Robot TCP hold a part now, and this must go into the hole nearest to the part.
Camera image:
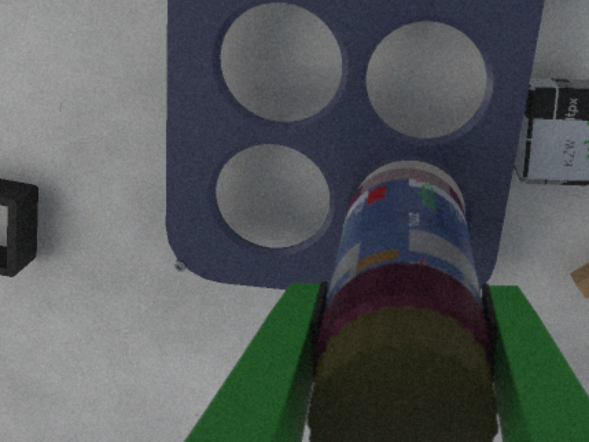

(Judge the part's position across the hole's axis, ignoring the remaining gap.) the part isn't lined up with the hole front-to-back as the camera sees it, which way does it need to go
back, away from the camera
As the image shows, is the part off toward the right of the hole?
No
